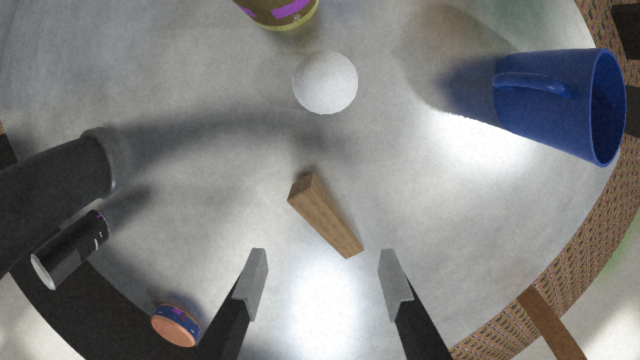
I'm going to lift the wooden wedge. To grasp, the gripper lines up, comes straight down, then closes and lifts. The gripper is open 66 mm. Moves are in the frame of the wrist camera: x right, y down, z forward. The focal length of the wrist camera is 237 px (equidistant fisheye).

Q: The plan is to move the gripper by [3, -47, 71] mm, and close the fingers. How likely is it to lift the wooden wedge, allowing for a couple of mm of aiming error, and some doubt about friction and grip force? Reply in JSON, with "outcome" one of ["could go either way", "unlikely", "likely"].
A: {"outcome": "could go either way"}

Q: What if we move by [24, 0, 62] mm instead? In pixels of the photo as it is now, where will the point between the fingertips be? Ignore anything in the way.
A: [350, 236]
